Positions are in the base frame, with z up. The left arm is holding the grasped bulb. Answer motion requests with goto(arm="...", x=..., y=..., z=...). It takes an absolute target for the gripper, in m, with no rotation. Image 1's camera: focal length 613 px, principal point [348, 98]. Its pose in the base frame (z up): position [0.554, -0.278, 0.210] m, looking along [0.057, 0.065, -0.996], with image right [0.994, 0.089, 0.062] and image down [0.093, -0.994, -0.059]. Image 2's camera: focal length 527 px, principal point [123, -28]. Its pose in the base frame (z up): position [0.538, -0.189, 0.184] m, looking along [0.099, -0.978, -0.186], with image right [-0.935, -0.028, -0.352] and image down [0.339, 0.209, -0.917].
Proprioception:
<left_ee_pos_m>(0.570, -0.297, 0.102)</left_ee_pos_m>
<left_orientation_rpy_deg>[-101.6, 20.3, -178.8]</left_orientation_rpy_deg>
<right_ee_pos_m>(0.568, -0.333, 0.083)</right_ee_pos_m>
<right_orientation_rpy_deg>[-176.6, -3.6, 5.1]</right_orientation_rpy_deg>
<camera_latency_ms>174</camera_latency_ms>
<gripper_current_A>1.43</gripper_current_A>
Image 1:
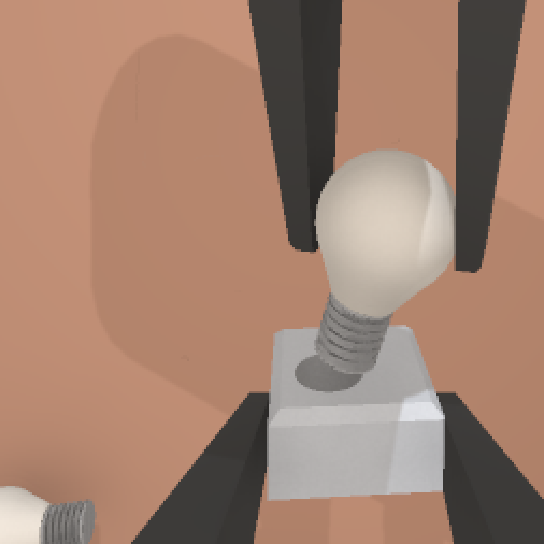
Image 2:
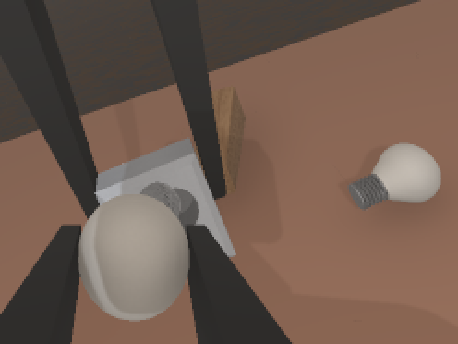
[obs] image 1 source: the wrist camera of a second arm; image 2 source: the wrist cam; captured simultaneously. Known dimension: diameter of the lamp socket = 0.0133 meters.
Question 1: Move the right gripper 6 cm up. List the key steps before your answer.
Now at (0.568, -0.333, 0.083)
Move by (0.000, 0.000, 0.060)
x: 0.568 + 0.000 = 0.568
y: -0.333 + 0.000 = -0.333
z: 0.083 + 0.060 = 0.143
Answer: goto(arm="right", x=0.568, y=-0.333, z=0.143)
